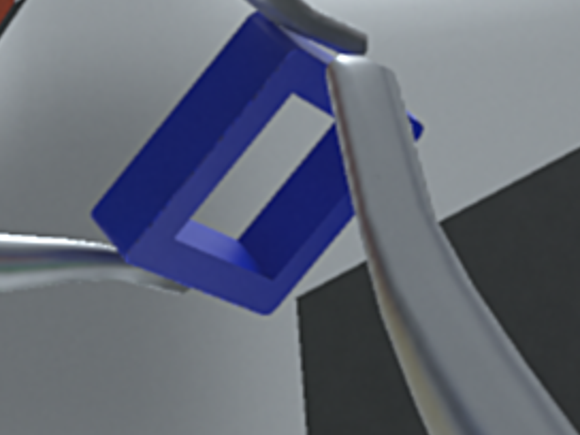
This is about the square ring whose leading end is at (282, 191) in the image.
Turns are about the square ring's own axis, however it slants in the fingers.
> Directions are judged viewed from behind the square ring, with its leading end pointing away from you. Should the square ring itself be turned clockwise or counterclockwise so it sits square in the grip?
Clockwise
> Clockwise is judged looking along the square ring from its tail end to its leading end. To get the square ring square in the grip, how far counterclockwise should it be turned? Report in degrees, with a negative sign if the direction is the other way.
-5
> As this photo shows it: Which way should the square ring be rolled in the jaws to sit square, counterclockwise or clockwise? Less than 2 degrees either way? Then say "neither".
Counterclockwise
